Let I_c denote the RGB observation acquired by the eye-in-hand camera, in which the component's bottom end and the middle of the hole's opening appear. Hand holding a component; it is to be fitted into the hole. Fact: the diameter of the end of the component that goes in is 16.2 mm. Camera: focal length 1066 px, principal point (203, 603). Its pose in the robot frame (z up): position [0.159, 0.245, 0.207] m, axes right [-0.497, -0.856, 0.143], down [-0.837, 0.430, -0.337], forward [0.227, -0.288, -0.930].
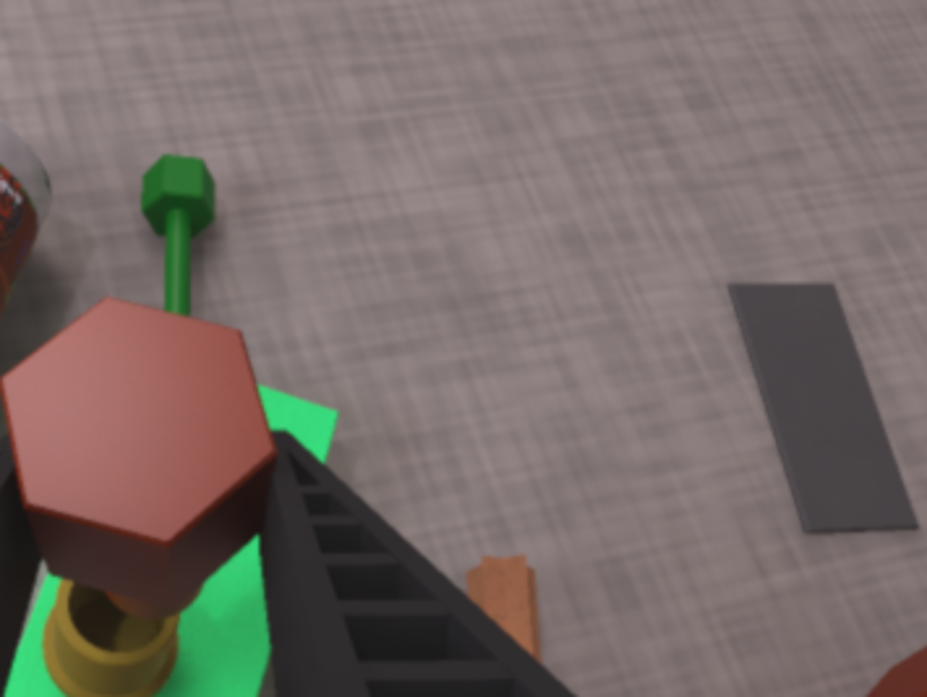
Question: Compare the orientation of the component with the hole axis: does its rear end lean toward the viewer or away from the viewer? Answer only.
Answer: Toward

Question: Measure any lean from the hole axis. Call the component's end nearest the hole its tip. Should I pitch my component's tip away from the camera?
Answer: No.

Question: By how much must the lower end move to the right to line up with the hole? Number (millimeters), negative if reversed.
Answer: -4

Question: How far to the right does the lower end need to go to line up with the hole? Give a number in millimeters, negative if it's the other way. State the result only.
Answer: -4

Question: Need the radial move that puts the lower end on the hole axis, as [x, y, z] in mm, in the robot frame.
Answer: [1.8, 3.9, 0.0]

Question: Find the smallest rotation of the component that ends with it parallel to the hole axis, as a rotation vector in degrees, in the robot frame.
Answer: [7, -4, 0]

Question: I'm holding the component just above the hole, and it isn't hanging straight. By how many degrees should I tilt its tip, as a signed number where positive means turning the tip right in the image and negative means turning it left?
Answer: -8°

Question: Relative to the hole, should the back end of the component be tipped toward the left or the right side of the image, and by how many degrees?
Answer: Toward the right side, 8 degrees

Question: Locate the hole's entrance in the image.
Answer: (118, 604)

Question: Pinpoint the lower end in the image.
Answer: (154, 569)

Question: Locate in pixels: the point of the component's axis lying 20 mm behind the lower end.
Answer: (147, 514)

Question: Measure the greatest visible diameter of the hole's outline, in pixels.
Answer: 101

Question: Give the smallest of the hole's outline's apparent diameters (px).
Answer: 94

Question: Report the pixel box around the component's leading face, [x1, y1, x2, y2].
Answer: [101, 521, 206, 619]

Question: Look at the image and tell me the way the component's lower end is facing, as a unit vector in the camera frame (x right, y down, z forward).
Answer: [0.00, 0.34, 0.94]

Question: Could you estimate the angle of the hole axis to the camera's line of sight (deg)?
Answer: 20

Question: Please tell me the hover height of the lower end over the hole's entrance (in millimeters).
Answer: 15

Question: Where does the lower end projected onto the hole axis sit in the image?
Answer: (125, 570)

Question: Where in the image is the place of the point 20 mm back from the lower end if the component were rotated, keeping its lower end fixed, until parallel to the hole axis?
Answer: (168, 515)

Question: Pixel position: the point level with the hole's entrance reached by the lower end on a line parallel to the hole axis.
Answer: (144, 603)
